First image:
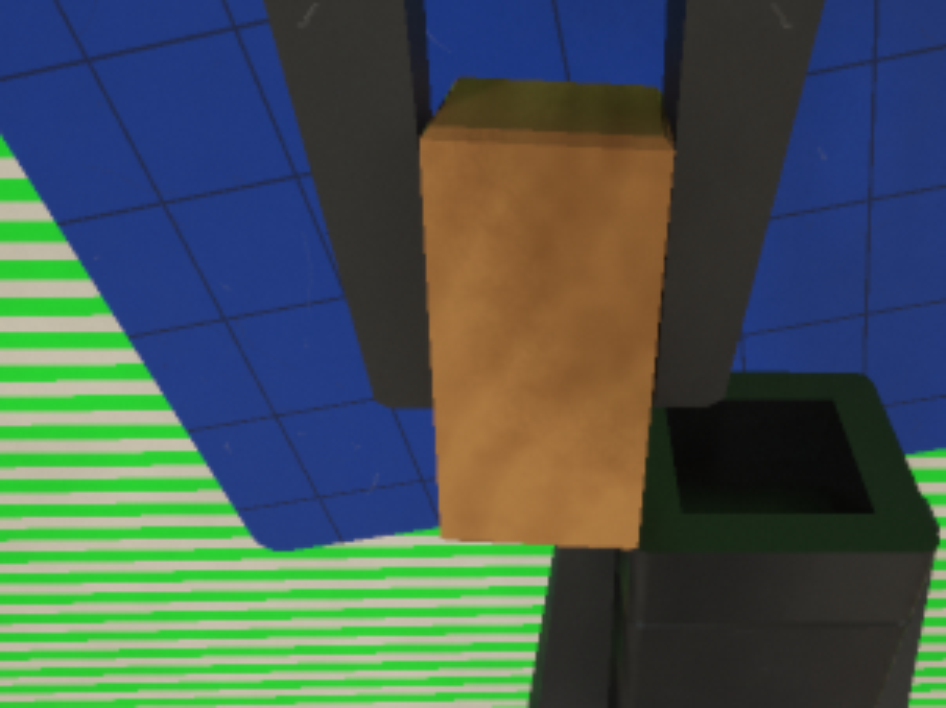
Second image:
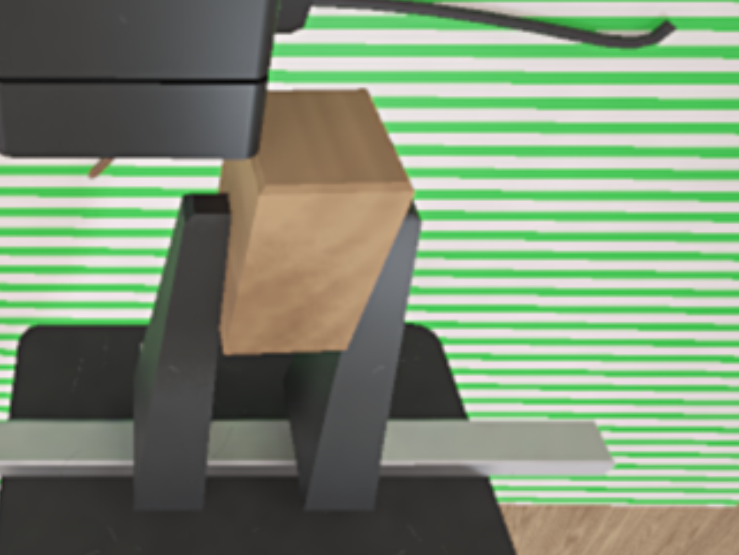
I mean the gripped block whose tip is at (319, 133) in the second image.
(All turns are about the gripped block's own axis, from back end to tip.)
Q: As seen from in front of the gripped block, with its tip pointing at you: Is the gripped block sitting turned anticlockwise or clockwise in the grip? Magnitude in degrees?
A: 3.3° anticlockwise
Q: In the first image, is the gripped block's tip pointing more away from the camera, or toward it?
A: Away
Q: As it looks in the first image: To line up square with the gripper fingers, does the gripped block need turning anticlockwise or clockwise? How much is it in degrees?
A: 3.3° anticlockwise
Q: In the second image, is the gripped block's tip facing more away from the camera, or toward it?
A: Toward
